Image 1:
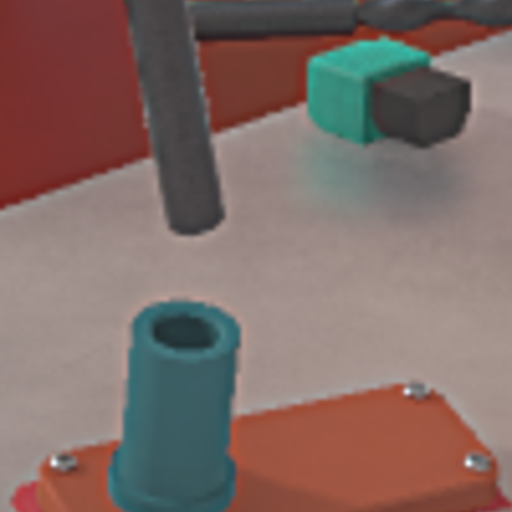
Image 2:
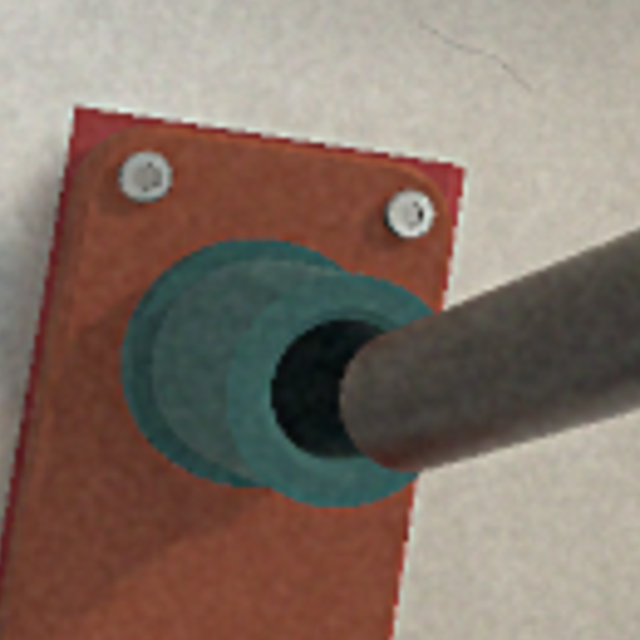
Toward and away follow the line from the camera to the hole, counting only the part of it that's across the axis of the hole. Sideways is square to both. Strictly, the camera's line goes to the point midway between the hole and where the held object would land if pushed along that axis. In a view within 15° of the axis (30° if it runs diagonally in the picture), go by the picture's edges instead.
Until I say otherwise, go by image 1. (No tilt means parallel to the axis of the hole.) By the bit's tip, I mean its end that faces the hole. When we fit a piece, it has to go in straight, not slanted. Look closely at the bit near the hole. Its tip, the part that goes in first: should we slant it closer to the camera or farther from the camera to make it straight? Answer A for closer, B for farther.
A
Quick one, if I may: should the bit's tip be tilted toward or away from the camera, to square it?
Toward
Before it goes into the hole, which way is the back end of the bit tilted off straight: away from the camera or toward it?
The back end is tilted 2.9° toward the camera.
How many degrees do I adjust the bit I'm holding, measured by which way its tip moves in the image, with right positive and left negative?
-13.1°
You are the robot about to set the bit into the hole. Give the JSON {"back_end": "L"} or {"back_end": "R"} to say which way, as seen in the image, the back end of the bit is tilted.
{"back_end": "L"}
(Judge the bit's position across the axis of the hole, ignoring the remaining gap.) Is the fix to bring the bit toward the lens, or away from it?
Away from the lens, 2.5 mm.
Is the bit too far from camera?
No
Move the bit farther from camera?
Yes
